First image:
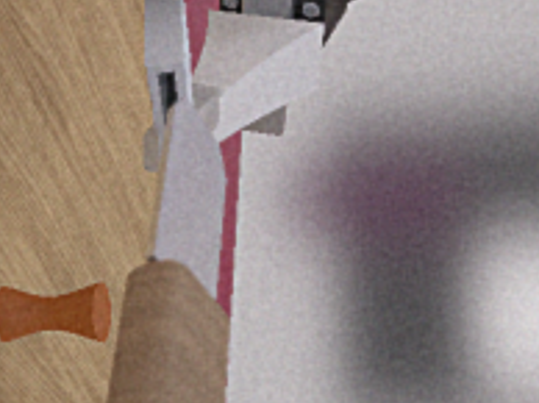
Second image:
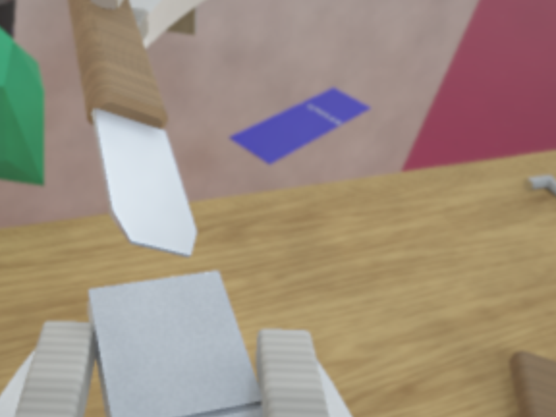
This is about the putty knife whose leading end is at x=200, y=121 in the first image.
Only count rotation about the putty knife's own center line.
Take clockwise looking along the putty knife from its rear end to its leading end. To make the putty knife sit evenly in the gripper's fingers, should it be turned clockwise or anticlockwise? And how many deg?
clockwise, 32°
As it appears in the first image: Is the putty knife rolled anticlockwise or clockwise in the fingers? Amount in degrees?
anticlockwise, 32°
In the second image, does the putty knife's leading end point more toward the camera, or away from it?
toward
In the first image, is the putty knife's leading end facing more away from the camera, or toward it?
away
